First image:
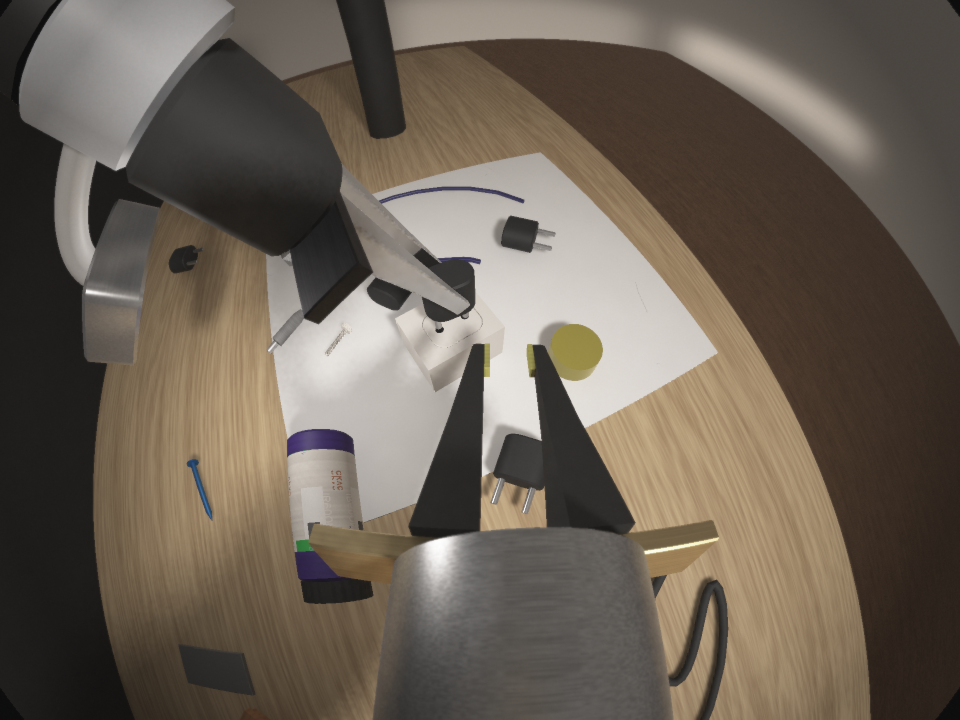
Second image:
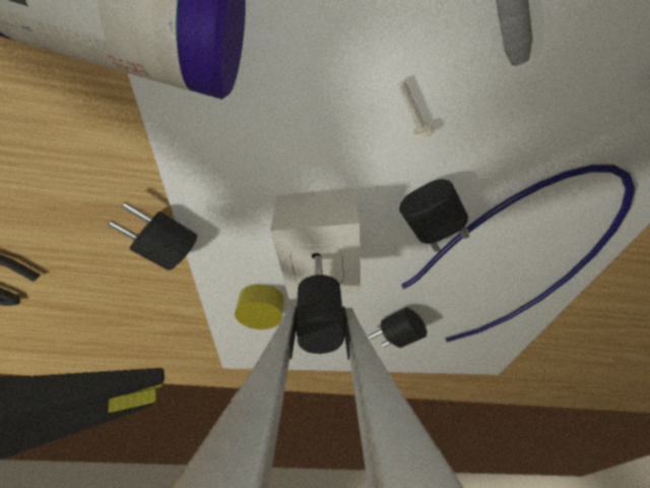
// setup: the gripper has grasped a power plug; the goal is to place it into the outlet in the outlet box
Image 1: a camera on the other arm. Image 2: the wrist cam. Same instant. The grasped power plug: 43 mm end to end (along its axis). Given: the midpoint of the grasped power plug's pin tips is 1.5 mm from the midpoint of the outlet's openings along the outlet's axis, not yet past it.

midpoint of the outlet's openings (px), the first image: [452, 322]
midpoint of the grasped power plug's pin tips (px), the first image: [452, 321]
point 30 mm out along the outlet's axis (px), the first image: [448, 293]
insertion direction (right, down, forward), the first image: [0.00, 0.48, 0.87]
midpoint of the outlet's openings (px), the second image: [318, 268]
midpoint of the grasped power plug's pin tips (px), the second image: [318, 270]
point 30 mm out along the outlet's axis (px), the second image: [317, 311]
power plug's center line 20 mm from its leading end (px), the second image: [319, 298]
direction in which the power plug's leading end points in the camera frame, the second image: [-0.05, -0.67, 0.74]
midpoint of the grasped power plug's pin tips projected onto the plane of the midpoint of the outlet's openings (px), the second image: [318, 268]
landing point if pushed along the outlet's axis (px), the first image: [452, 322]
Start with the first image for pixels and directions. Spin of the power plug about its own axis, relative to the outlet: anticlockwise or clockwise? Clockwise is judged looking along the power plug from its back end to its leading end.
clockwise
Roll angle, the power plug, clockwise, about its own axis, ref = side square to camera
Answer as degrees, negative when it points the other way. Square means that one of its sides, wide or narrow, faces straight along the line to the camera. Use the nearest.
-19
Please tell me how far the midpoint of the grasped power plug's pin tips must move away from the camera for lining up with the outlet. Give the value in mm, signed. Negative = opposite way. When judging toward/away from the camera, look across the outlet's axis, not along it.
0.0
